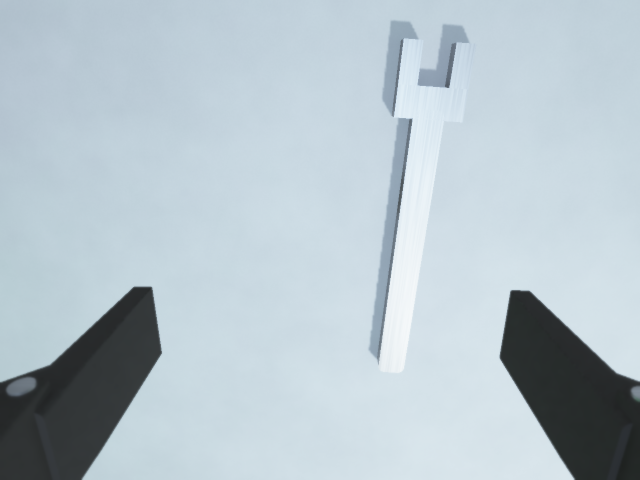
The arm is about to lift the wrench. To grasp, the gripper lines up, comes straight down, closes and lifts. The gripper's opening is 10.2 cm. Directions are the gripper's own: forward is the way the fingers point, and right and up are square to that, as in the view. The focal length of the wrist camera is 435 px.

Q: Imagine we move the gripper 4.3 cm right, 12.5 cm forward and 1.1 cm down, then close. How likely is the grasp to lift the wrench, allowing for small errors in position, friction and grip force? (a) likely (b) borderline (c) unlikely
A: b

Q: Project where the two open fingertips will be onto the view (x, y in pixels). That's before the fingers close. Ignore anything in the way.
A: (315, 226) and (495, 227)

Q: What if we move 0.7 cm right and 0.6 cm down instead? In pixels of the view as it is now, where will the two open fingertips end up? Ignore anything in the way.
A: (183, 338) and (526, 342)

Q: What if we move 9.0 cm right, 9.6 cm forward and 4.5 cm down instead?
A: (401, 303) and (595, 305)
